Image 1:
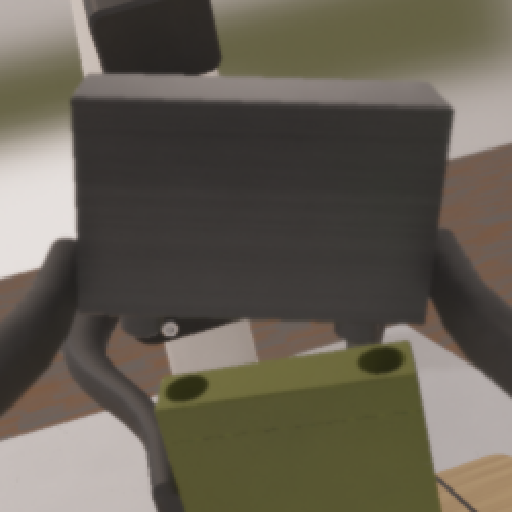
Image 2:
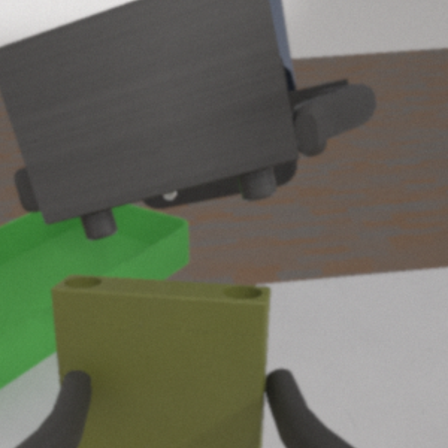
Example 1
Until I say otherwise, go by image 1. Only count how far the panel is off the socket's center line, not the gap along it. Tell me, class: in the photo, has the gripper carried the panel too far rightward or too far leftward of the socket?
It has carried it too far leftward.
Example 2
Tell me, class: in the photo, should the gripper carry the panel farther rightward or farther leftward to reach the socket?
It should carry it farther rightward.
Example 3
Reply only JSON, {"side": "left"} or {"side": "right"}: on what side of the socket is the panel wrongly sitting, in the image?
{"side": "left"}
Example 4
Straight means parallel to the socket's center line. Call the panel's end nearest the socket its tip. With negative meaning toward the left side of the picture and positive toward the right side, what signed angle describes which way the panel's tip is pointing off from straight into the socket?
-15°
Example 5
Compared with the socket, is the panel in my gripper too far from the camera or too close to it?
It's too close to the camera.
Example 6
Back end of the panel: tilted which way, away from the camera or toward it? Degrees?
Toward the camera, 2°
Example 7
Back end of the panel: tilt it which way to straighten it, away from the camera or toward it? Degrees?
Away from the camera, 2°
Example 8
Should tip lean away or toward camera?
toward
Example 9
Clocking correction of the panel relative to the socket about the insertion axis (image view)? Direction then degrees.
CW 4 deg
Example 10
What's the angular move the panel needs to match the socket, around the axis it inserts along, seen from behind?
4 degrees clockwise
